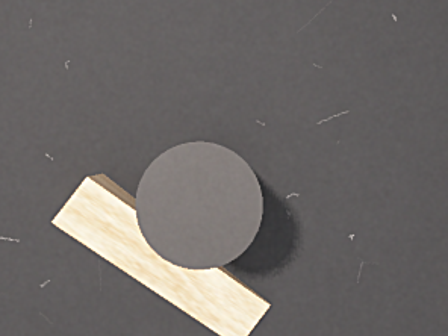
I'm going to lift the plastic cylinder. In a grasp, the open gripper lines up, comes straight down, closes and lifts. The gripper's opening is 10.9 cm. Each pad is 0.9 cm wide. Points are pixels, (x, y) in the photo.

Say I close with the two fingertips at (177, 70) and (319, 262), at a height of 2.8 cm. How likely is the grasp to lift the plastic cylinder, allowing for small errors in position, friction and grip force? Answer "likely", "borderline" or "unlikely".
borderline
